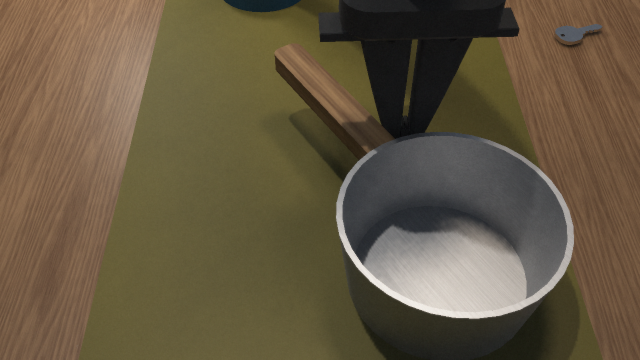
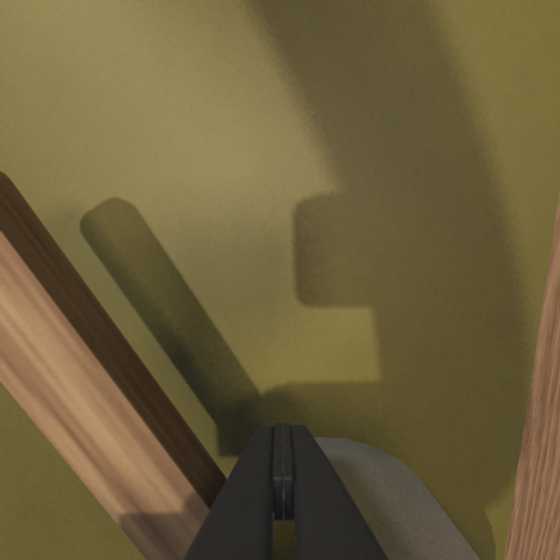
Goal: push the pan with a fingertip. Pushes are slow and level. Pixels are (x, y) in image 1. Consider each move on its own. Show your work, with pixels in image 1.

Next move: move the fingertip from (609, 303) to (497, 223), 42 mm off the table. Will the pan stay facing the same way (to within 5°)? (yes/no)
Center of mass: (435, 244)
Looking along the push, its line passes 29 mm right of the center of mass.
Pushing on the right turns it counterclockwise.
Answer: no

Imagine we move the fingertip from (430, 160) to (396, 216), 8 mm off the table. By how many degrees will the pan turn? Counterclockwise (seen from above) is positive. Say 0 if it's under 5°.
Center of mass: (435, 244)
Looking along the push, its line passes 34 mm right of the center of mass.
Pushing on the right turns it counterclockwise.
Answer: 10
